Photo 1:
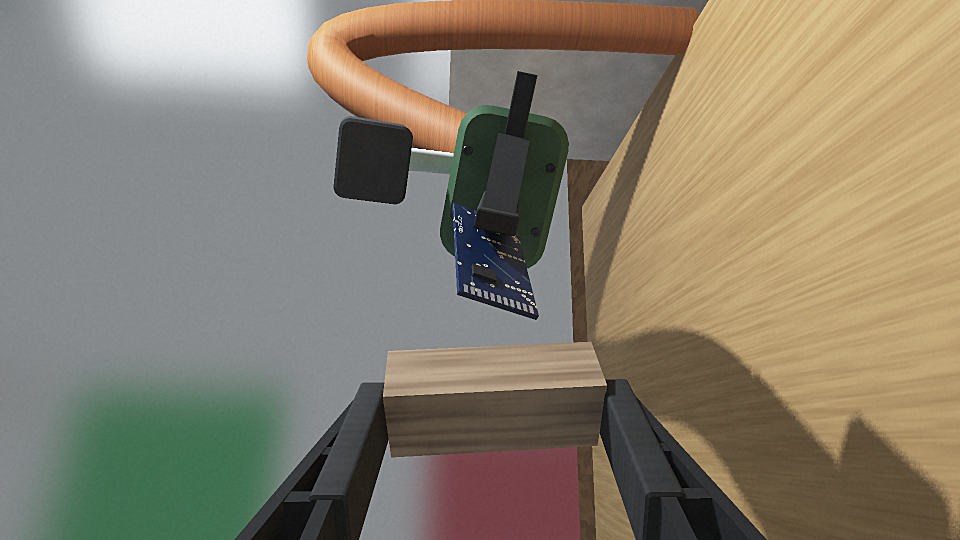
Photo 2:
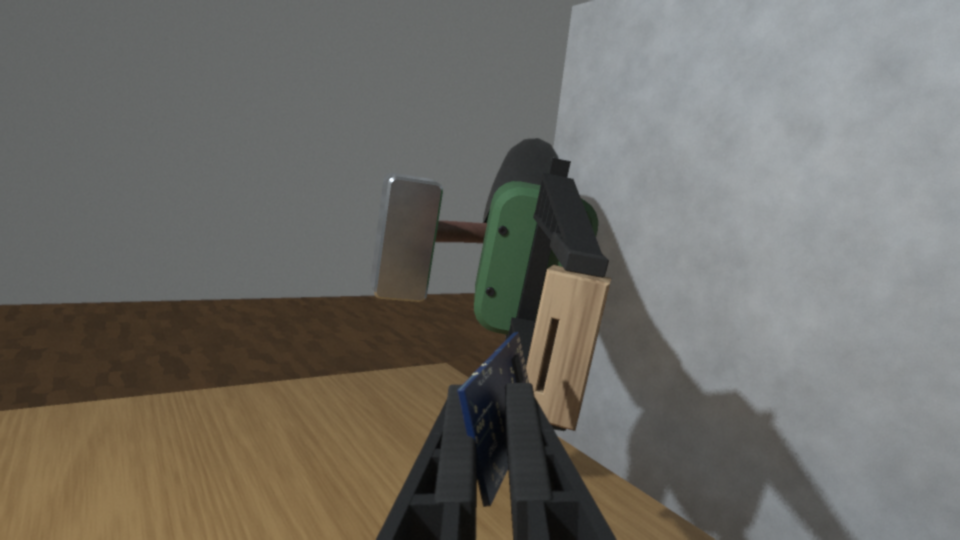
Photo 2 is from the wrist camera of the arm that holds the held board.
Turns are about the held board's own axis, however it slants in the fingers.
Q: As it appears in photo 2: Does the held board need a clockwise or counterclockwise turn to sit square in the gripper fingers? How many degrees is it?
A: 11° clockwise

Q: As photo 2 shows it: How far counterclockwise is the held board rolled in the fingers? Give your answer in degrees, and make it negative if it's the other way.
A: +11
